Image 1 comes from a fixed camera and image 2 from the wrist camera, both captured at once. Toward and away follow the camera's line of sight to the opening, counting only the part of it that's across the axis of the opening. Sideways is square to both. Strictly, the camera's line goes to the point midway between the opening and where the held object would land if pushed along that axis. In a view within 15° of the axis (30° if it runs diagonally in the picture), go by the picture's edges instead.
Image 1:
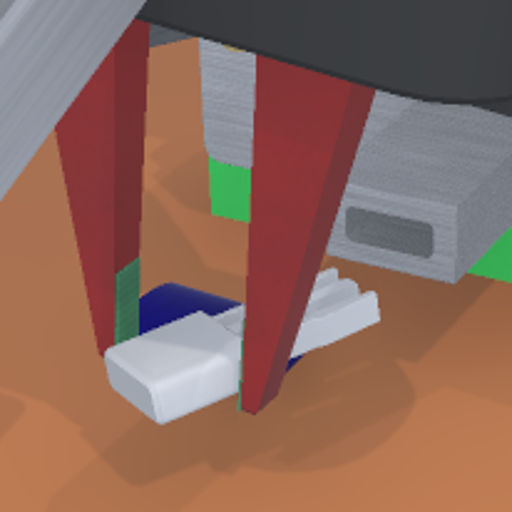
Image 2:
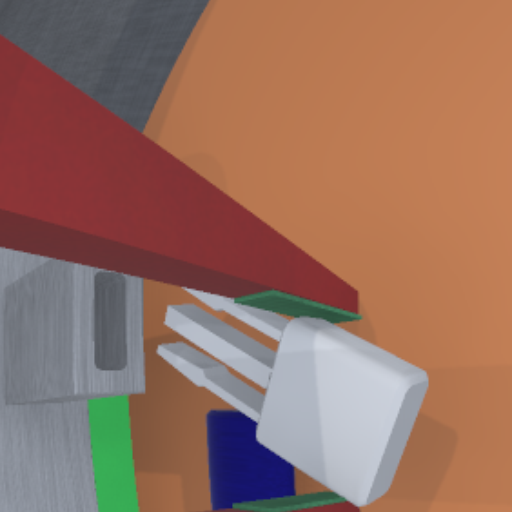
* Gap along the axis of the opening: 14 mm

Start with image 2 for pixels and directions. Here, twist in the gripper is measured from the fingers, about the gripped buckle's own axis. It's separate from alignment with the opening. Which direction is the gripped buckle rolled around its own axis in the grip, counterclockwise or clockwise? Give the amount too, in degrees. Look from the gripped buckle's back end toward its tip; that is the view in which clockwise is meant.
Counterclockwise, 14°
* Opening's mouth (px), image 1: [389, 232]

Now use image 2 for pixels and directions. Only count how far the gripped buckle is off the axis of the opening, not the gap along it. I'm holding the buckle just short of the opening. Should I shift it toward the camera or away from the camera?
I should shift it toward the camera.

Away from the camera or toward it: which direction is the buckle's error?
Away from the camera.
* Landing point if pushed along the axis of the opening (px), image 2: [138, 323]
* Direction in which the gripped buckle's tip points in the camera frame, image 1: [0.87, -0.39, 0.30]
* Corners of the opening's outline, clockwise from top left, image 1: [345, 204], [433, 224], [433, 260], [345, 240]
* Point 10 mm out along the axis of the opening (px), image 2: [136, 312]

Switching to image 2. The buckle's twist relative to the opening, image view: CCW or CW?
CCW

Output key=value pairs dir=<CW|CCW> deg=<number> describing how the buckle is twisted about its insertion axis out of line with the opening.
dir=CCW deg=7

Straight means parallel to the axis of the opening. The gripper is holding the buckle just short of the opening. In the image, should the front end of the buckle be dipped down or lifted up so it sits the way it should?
down

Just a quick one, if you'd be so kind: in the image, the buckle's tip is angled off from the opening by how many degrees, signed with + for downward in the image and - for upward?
-30°
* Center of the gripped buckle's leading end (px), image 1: [356, 293]
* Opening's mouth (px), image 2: [110, 320]
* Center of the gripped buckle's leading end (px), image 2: [177, 312]
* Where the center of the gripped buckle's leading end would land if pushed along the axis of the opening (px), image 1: [387, 263]
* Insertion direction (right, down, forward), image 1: [0.53, -0.53, 0.66]

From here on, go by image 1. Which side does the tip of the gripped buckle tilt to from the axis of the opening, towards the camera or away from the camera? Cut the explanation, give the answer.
Towards
